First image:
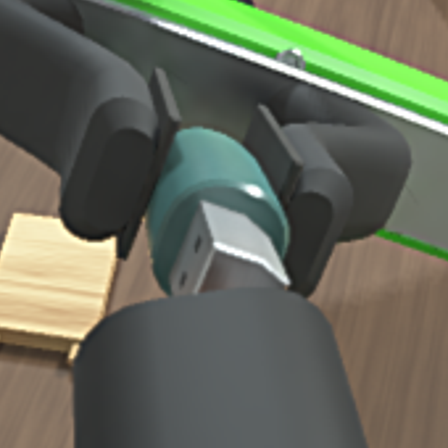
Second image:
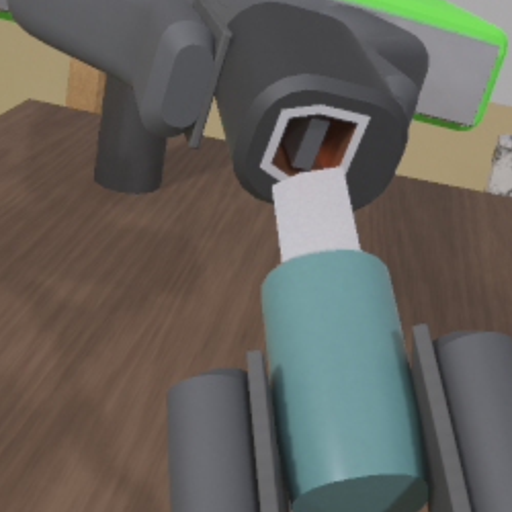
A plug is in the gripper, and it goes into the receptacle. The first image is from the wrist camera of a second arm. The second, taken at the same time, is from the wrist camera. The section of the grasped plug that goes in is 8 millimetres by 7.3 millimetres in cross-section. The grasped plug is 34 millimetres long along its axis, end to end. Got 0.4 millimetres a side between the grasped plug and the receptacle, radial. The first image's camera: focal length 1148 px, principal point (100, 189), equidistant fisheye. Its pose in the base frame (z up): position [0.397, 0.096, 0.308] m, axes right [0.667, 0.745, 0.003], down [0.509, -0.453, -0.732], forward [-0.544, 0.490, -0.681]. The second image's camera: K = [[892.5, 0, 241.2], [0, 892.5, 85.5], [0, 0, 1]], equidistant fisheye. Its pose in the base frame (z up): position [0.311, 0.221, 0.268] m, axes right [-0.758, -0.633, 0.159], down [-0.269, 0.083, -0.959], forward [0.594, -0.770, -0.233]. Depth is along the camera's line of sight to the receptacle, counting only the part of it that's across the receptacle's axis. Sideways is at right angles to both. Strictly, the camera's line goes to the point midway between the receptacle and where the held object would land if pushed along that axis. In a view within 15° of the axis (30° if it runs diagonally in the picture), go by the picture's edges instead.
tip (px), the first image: (237, 300)
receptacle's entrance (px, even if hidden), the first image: (225, 365)
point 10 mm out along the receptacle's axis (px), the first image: (211, 287)
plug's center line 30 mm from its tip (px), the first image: (201, 192)
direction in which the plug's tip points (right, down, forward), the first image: [0.02, 0.30, -0.96]
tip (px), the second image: (309, 196)
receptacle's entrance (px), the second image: (312, 148)
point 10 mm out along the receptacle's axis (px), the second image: (332, 196)
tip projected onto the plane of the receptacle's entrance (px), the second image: (292, 152)
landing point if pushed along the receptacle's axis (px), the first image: (252, 372)
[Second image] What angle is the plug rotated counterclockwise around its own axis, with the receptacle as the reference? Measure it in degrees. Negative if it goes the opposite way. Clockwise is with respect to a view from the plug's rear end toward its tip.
28
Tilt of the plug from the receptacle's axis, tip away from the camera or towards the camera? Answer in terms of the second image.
towards
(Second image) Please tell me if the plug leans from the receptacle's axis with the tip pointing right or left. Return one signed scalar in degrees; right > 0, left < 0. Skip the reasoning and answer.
9
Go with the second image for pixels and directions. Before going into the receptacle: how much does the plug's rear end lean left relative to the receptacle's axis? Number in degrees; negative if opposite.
9
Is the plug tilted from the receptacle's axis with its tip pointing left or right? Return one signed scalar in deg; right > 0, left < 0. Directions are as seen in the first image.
2
